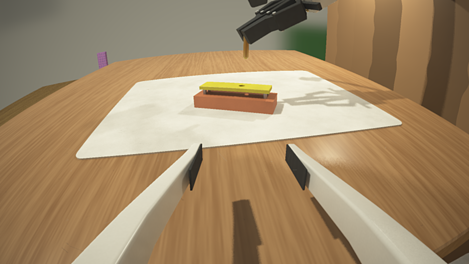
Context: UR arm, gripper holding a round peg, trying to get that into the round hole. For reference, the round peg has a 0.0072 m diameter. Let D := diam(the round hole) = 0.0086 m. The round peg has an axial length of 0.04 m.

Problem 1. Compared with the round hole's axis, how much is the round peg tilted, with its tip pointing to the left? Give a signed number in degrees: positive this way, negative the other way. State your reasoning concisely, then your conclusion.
Tip at x=245, y=59
20 mm back along its center line: x=246, y=44
If it were straight, that would be at x=245, y=44
The difference has a component of 0.5 px to the right
At about 0.77 px/mm, that's 0.5 / 0.77 = 0.6 mm
Its upper end leans asin(0.6 / 20) = 2° that way, so its tip points to the left
Answer: 2
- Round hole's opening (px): x=241, y=85
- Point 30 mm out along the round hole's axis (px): x=241, y=63
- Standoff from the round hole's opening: 34.6 mm
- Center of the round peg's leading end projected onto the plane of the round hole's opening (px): x=246, y=84
